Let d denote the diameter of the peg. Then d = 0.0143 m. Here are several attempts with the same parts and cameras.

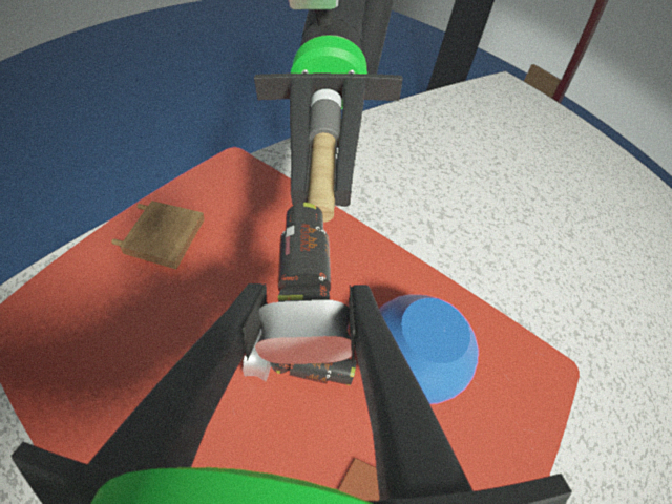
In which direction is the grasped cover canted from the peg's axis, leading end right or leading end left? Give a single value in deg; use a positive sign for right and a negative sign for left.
-3

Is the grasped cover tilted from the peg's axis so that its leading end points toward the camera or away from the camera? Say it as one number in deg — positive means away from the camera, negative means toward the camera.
5

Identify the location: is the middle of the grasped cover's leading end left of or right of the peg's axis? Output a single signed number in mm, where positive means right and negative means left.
-8.1

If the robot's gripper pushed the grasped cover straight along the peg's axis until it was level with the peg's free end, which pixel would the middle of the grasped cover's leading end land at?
(305, 205)

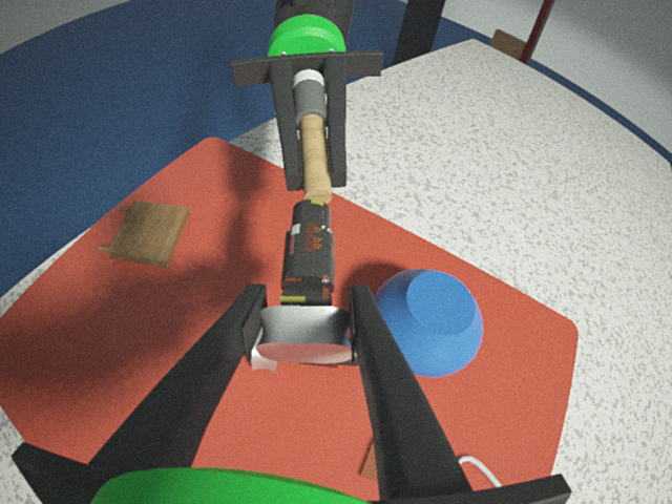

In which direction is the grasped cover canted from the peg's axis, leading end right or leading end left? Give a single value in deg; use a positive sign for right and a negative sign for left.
6

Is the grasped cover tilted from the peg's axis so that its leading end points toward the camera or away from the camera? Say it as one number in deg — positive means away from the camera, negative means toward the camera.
3

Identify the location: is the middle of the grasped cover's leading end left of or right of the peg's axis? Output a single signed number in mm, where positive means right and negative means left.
-3.8

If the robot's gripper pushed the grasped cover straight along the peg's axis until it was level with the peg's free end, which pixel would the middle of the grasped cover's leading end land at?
(310, 195)

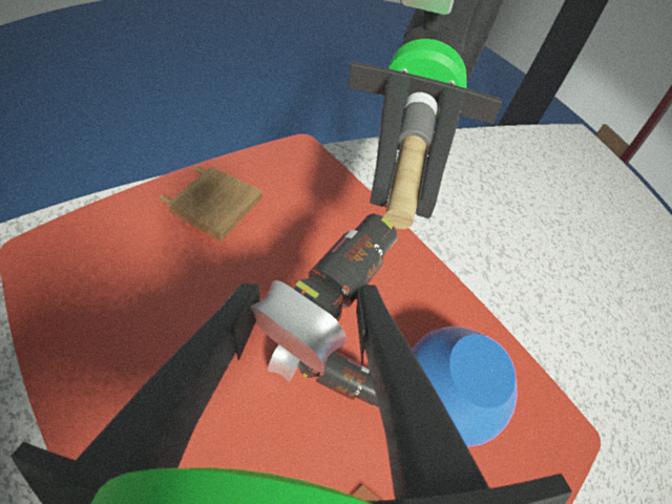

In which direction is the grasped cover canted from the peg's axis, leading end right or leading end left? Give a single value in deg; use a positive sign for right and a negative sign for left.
21

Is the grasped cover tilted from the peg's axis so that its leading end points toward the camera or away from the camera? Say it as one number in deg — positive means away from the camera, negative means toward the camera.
1

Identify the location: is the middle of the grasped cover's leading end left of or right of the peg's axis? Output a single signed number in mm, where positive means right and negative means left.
-7.3

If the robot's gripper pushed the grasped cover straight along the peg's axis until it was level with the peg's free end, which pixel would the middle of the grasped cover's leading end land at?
(382, 223)

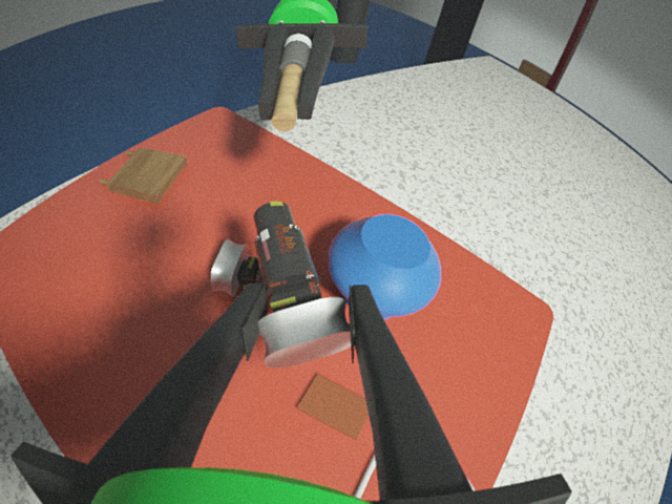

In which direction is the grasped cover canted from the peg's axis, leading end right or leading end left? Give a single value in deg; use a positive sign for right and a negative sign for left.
-18

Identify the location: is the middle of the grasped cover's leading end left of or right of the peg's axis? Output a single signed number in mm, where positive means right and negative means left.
1.3

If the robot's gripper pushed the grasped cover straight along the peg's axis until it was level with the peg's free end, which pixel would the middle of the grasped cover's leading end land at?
(284, 130)

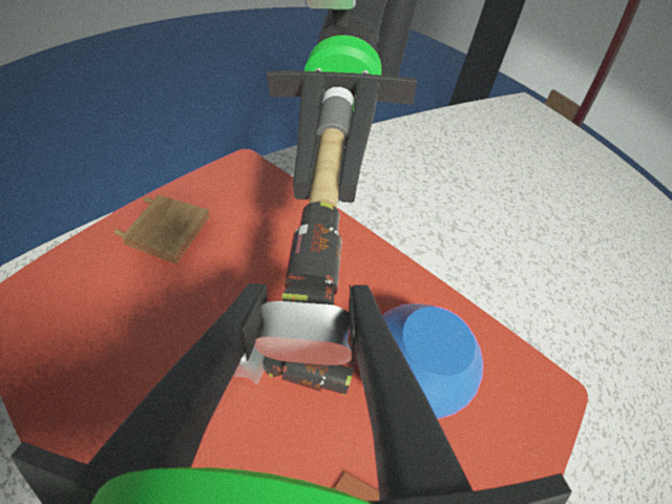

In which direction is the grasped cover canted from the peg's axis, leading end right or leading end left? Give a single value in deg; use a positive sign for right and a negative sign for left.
0

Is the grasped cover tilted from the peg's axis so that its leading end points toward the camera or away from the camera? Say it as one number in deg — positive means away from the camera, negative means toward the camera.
0

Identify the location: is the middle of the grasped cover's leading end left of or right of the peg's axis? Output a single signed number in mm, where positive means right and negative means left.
-0.3

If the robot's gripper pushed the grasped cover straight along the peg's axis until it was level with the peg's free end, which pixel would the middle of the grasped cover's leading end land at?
(321, 208)

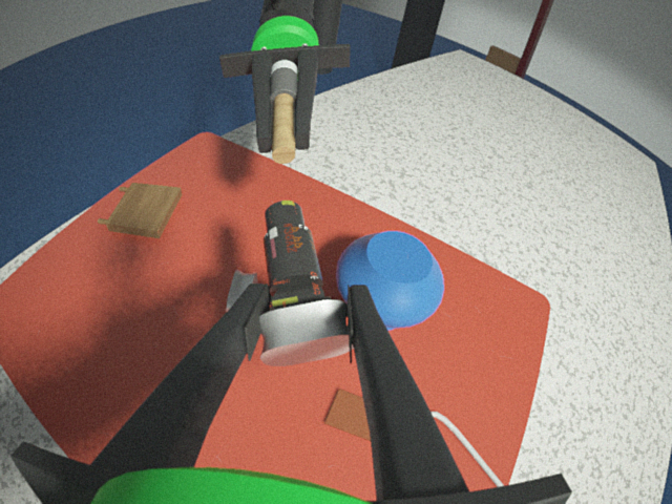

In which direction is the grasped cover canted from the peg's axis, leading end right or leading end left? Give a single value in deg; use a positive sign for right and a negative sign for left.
-7

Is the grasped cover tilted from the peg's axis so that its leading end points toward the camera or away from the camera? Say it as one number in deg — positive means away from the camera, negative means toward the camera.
1

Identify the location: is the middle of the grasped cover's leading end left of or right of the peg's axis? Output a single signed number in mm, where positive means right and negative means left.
-0.8

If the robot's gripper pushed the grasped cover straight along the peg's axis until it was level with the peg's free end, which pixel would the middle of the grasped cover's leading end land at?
(282, 142)

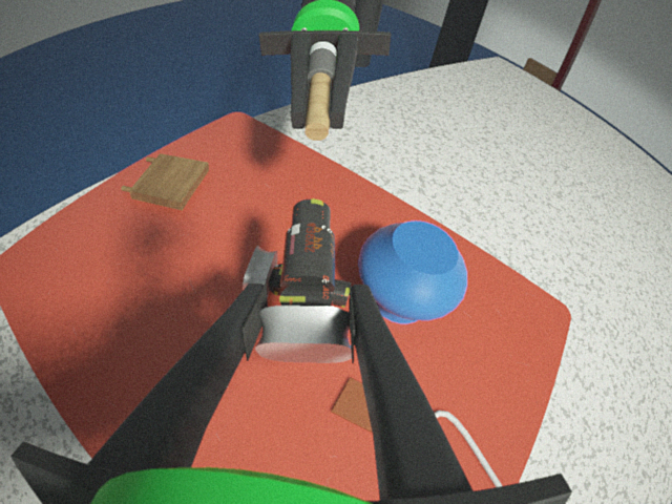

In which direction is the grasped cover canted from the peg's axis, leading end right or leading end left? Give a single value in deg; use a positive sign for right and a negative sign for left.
0

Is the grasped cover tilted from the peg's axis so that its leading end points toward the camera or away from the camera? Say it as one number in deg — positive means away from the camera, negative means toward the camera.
0

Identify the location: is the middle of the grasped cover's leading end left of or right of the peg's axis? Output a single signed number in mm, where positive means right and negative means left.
0.0

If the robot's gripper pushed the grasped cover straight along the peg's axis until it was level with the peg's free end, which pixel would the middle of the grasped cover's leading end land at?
(316, 132)

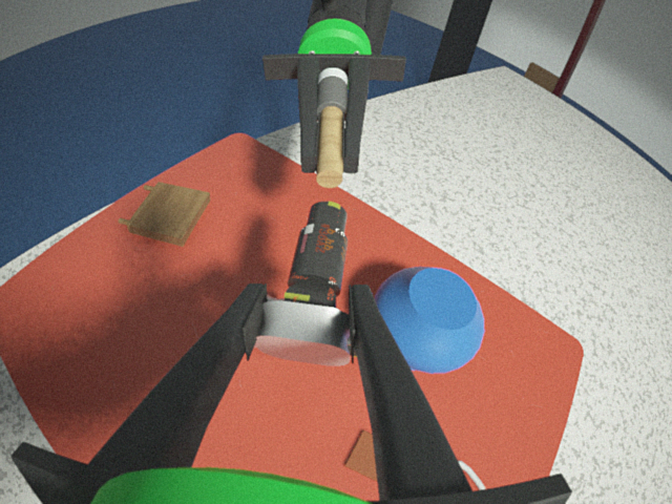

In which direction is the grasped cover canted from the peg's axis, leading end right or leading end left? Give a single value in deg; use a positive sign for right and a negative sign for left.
8

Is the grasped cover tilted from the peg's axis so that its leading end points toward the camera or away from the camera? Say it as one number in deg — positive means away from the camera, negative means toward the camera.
2

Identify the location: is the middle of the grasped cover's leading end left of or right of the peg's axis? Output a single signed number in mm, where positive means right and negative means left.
-0.1

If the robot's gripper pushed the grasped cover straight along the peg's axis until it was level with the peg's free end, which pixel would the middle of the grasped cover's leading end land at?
(329, 176)
